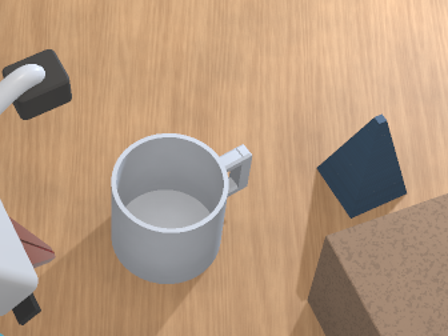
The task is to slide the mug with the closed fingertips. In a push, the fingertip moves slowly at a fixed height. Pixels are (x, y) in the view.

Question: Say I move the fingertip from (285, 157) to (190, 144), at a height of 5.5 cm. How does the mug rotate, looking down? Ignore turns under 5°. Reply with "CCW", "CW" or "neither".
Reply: CCW
